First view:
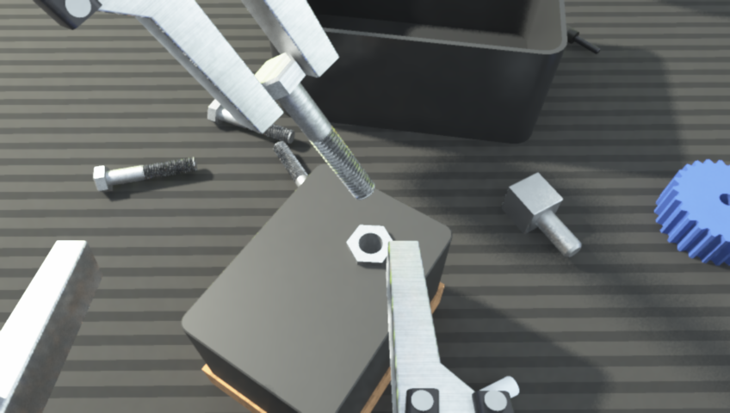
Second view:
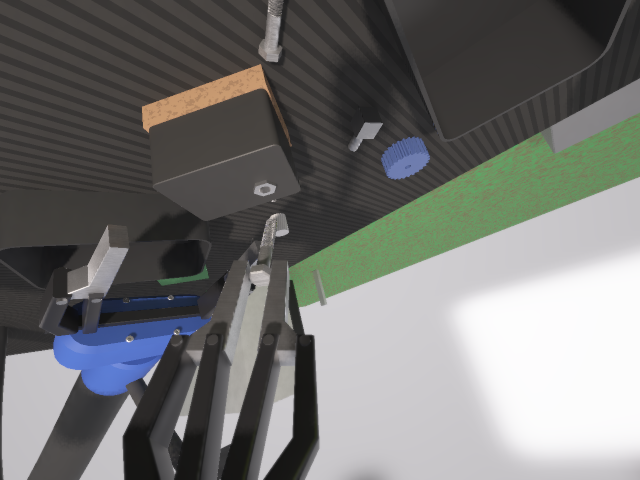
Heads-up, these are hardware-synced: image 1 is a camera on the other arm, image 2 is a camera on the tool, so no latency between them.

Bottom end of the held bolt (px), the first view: (364, 191)
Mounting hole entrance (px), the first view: (370, 243)
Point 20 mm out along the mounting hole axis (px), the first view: (371, 212)
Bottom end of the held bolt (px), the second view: (272, 222)
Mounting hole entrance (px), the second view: (265, 189)
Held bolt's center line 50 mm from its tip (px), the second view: (260, 278)
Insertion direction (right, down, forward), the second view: [-0.25, -0.92, 0.31]
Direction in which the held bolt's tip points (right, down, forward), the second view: [0.00, -0.68, 0.73]
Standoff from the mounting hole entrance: 28.4 mm
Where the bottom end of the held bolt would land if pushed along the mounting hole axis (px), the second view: (264, 187)
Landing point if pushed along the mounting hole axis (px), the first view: (363, 236)
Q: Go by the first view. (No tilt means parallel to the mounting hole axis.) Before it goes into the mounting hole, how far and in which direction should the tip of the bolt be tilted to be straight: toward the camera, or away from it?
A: 10° away from the camera
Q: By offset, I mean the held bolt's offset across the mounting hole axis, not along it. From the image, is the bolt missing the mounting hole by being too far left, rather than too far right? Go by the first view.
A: Yes
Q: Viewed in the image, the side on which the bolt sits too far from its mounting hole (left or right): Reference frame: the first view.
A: Left
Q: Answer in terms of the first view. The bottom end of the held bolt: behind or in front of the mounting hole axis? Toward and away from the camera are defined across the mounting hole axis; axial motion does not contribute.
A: Behind
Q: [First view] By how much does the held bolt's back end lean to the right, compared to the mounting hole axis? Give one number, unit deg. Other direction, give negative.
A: -30
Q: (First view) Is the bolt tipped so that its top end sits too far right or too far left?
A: left
